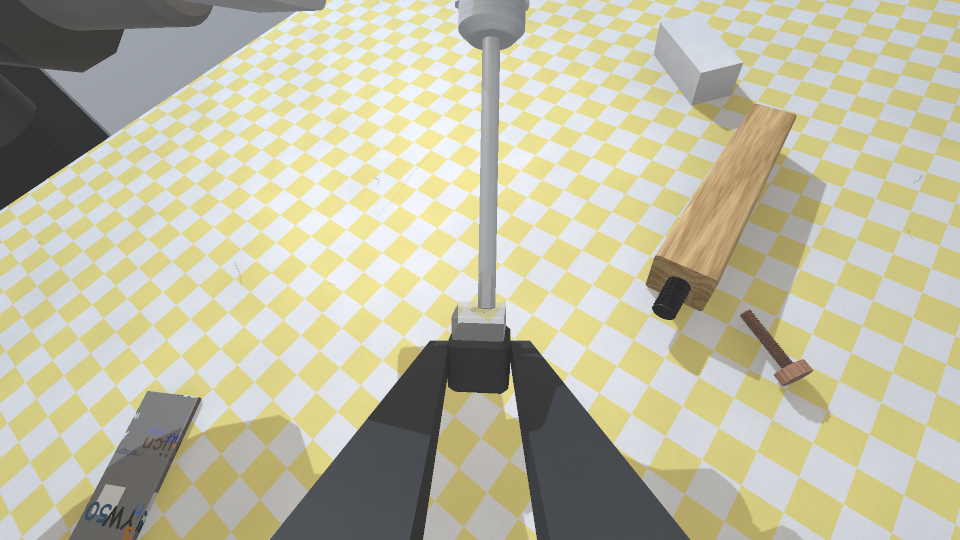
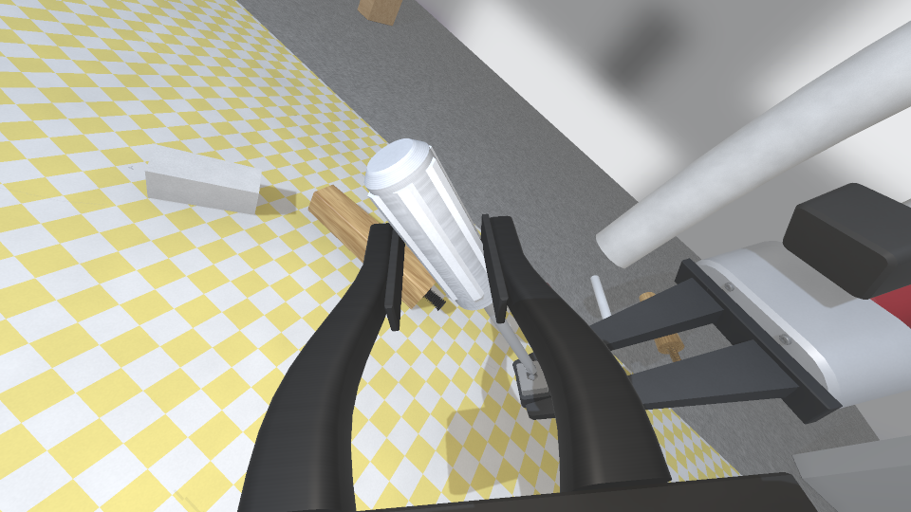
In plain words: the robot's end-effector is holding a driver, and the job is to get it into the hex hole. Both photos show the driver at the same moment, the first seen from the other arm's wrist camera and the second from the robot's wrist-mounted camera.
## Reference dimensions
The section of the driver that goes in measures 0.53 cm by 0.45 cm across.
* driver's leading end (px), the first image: [486, 308]
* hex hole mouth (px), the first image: [479, 308]
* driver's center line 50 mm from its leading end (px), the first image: [489, 139]
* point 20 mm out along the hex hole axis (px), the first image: [479, 243]
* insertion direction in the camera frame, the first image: [0.00, 0.97, 0.24]
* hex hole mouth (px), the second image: [531, 374]
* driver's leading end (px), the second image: [532, 370]
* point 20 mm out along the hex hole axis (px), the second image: [530, 358]
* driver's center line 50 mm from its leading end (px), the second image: [504, 327]
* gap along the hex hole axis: 0.6 mm
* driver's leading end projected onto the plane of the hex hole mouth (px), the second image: [532, 370]
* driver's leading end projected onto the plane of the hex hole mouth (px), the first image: [486, 310]
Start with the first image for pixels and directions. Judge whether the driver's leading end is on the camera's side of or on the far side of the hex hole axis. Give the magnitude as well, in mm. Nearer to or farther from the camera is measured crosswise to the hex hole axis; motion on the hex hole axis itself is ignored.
camera's side, 1.1 mm
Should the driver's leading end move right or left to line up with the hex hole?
left
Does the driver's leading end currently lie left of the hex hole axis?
no
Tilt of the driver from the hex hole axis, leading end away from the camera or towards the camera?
towards
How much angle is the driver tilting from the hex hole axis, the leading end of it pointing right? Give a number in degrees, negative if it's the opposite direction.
-1
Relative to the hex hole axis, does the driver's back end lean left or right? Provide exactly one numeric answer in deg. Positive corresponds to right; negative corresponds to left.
1
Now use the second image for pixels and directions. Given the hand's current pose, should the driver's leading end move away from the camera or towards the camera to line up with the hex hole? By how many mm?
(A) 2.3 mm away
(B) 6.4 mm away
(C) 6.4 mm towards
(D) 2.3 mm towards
D
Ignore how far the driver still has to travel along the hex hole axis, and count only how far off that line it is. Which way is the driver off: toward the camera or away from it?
Away from the camera, 2.3 mm.
